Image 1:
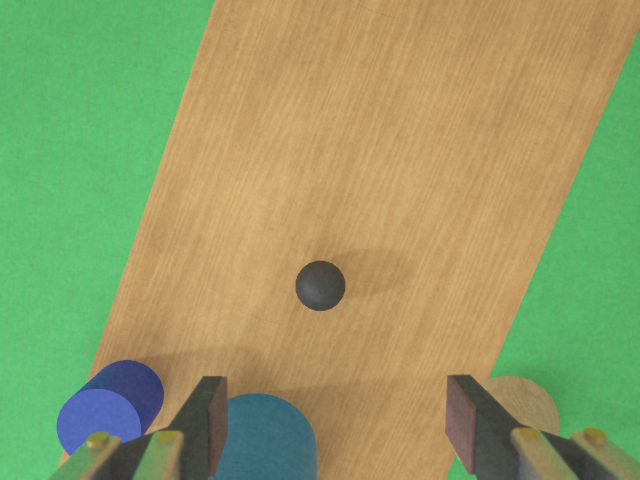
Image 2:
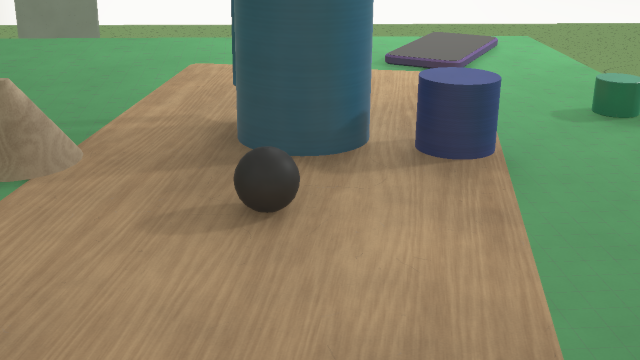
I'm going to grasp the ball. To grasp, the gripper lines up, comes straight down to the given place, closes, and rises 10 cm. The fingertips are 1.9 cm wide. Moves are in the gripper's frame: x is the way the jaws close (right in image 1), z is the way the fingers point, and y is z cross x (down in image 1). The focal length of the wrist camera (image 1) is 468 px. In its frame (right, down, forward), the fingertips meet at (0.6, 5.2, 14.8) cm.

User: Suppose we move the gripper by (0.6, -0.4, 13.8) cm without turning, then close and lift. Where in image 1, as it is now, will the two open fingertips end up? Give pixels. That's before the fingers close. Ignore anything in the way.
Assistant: (275, 292) and (388, 292)

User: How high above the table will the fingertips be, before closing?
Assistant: 1.2 cm

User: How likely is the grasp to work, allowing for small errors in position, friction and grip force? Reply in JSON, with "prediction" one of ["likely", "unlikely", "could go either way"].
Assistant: {"prediction": "likely"}
